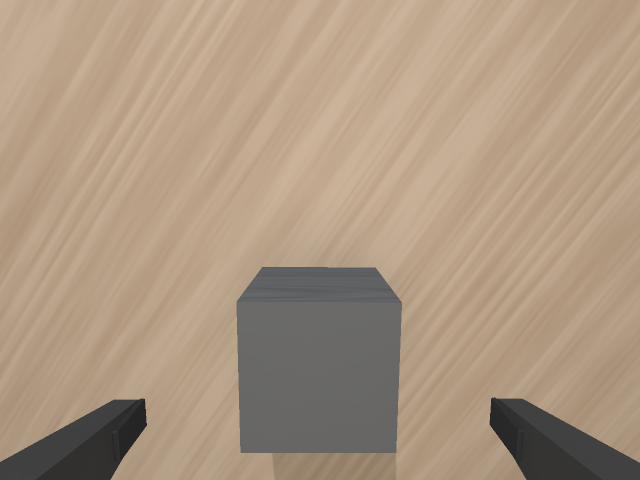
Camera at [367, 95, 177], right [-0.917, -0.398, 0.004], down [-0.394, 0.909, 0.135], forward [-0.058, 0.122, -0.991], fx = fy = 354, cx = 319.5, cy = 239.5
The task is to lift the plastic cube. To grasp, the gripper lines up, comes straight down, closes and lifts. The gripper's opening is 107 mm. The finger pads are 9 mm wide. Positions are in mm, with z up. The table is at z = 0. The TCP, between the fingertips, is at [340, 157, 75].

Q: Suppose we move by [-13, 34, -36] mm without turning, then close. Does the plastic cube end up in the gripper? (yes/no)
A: no

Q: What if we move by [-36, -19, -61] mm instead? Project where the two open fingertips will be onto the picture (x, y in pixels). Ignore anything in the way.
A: [290, 327] and [512, 327]

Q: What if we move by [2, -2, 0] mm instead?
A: [143, 404] and [488, 403]
